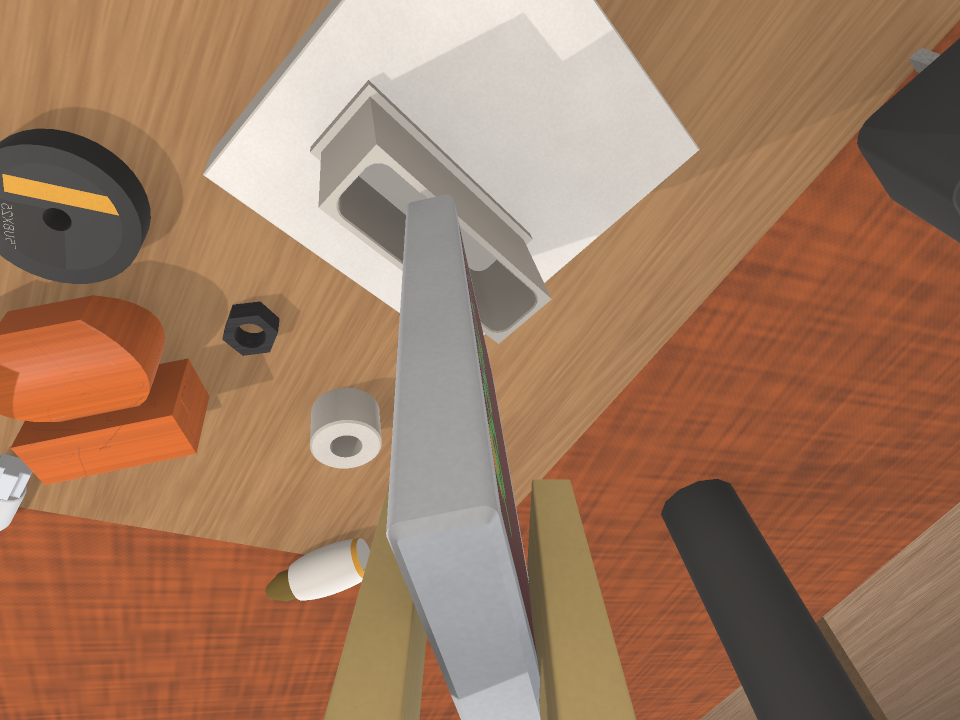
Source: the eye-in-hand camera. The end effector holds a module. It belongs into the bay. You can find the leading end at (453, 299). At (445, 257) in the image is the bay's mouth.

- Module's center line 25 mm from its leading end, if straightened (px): (470, 364)

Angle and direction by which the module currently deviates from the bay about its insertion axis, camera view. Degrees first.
33° clockwise

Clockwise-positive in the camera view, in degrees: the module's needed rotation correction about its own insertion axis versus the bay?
-33°
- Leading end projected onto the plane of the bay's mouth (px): (450, 286)
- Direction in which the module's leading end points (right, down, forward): [-0.08, -0.53, 0.84]
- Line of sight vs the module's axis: 27°

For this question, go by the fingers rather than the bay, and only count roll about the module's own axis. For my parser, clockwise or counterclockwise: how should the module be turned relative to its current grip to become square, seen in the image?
clockwise

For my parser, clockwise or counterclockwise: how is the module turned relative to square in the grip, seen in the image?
counterclockwise
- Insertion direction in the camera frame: [-0.18, -0.63, 0.75]

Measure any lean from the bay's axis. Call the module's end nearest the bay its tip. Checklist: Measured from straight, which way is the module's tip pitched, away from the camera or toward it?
The tip is pitched 9° away from the camera.

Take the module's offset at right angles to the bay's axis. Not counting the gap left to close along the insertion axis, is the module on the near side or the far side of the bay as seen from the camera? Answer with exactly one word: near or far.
far

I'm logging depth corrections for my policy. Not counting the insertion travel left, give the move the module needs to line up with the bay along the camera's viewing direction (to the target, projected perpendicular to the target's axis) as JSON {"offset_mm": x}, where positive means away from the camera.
{"offset_mm": -8.4}
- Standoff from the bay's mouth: 0.57 cm

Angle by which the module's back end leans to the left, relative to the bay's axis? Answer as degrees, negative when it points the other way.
4
